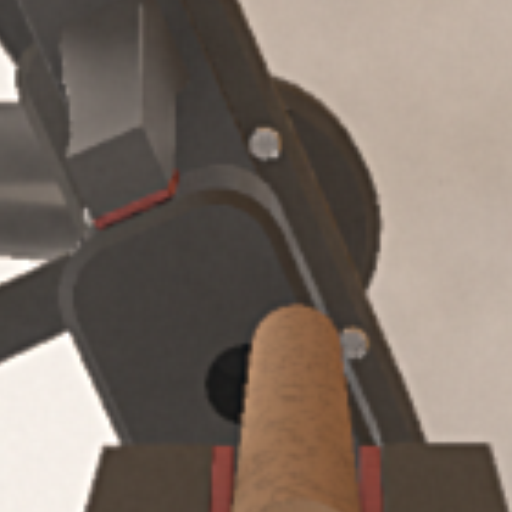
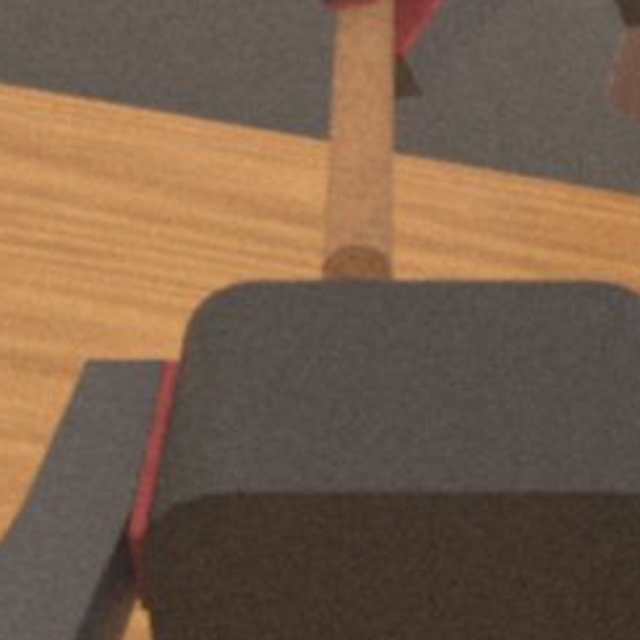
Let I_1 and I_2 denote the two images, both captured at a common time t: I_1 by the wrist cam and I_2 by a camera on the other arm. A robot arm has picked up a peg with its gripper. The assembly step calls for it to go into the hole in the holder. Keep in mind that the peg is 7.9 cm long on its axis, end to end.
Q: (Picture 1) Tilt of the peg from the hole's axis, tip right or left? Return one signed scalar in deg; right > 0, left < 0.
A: 1
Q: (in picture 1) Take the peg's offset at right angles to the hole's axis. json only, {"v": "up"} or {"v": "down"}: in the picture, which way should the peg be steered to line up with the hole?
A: {"v": "down"}
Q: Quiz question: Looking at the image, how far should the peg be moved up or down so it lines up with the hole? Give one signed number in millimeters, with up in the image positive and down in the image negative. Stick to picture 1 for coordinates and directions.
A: -9.8 mm
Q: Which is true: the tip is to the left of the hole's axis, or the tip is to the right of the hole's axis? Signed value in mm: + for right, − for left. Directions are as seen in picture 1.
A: 4.9
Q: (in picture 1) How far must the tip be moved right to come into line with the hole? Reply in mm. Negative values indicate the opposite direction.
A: -4.9
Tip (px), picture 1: (296, 349)
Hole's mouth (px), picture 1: (246, 384)
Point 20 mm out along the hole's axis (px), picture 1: (246, 422)
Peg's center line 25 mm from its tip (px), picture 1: (296, 398)
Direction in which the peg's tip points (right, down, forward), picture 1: [-0.01, -0.12, 0.99]
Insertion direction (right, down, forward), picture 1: [-0.04, -0.13, 0.99]
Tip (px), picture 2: (357, 273)
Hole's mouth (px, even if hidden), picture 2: (414, 398)
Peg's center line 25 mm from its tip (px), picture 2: (360, 161)
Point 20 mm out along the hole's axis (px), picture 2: (415, 280)
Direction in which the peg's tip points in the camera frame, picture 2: [0.02, 0.58, -0.81]
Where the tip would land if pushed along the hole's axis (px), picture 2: (345, 461)
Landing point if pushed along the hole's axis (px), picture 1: (290, 297)
